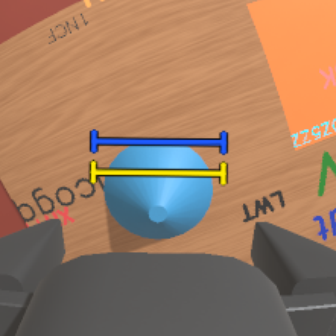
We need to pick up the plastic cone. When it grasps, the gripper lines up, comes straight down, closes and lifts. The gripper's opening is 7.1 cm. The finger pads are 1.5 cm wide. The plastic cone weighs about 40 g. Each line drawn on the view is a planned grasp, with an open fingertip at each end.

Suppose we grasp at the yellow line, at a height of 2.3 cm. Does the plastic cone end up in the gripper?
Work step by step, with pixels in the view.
Open fingertips: (93, 172) and (223, 173)
Way in: clear.
Between the pads: nothing. They close 0.1 cm to the side of it.
Answer: No
